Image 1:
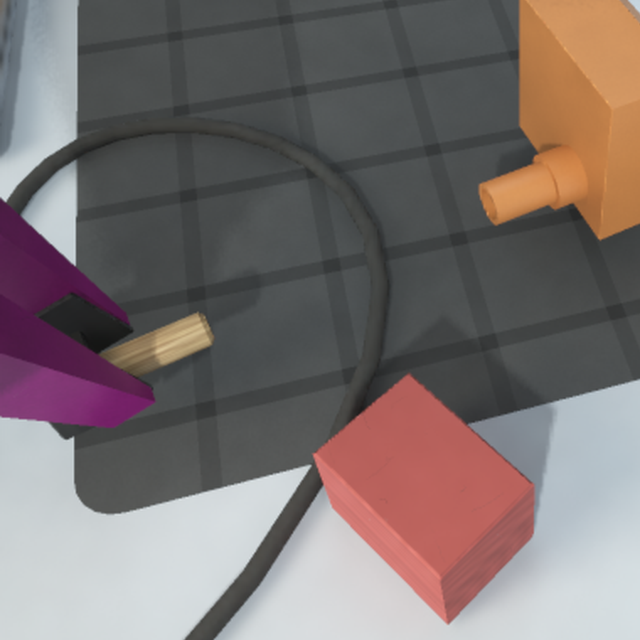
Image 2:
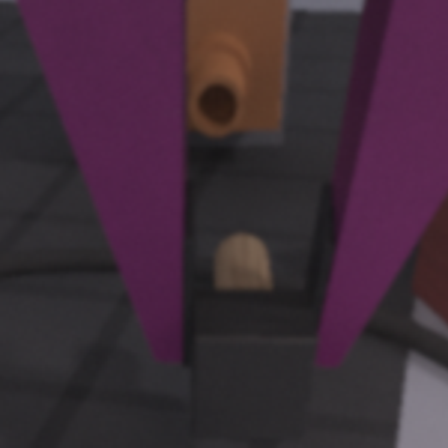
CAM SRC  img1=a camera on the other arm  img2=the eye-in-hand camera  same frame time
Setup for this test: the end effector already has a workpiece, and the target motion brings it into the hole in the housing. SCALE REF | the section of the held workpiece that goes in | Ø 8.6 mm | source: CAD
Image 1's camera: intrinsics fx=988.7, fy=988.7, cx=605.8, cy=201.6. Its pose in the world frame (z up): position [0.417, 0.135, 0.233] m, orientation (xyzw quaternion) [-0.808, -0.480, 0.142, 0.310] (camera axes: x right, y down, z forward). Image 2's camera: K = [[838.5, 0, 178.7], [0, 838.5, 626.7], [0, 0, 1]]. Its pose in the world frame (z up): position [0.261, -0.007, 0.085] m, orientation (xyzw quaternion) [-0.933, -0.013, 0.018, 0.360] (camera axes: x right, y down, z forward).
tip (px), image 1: (209, 326)
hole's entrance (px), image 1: (488, 204)
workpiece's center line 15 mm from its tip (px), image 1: (146, 353)
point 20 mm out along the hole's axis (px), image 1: (419, 230)
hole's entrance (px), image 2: (216, 106)
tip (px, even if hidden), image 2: (240, 258)
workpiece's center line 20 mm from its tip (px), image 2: (246, 322)
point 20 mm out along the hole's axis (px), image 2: (216, 137)
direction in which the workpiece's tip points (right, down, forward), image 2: [0.01, -0.76, 0.65]
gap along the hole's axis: 0.076 m
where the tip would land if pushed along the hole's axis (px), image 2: (236, 105)
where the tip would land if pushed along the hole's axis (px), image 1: (495, 215)
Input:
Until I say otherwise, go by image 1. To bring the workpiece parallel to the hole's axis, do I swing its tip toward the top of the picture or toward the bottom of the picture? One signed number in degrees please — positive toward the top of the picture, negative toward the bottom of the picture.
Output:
-2
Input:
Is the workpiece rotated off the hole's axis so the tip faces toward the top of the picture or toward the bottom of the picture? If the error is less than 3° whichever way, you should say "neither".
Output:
neither
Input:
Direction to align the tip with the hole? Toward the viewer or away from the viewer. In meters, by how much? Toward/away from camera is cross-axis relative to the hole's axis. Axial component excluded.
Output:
0.003 m away
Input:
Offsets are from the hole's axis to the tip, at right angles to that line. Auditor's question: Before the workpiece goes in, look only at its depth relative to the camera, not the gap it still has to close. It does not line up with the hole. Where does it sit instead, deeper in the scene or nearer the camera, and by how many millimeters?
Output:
Nearer the camera, 3 mm
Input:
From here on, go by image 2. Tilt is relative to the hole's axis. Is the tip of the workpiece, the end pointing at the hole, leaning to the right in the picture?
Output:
No
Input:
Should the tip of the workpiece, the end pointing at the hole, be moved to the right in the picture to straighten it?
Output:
Yes
